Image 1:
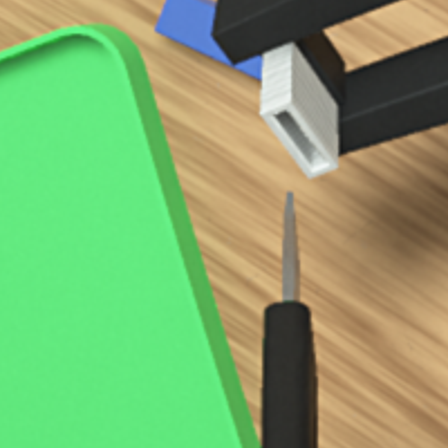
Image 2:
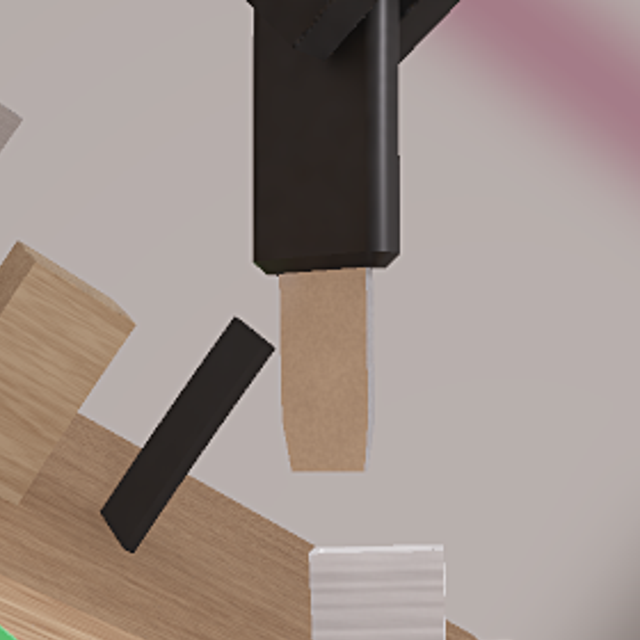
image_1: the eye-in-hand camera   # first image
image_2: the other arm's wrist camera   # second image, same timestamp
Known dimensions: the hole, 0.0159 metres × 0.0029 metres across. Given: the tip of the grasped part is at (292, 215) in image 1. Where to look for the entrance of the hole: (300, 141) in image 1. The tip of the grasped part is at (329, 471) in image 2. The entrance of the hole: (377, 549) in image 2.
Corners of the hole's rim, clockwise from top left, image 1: (273, 117), (286, 111), (326, 164), (312, 170)
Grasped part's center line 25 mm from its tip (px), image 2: (325, 306)
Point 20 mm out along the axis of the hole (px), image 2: (373, 413)
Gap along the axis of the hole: 11.2 mm
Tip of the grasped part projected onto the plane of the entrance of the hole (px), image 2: (331, 545)
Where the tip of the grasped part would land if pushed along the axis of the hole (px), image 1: (293, 175)

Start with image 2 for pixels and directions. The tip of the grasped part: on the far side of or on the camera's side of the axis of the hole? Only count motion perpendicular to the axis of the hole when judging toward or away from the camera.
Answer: Far side

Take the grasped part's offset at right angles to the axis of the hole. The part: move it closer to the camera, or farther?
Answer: Closer

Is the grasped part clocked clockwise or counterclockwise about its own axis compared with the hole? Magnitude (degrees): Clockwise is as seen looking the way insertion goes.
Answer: 25° clockwise

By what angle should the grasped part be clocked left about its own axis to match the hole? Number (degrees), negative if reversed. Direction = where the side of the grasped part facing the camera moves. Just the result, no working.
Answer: -25

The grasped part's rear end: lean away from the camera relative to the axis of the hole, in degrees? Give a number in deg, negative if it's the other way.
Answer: 0

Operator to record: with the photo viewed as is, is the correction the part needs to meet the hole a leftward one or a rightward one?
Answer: Rightward

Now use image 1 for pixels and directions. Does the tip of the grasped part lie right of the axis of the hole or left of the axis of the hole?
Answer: Left
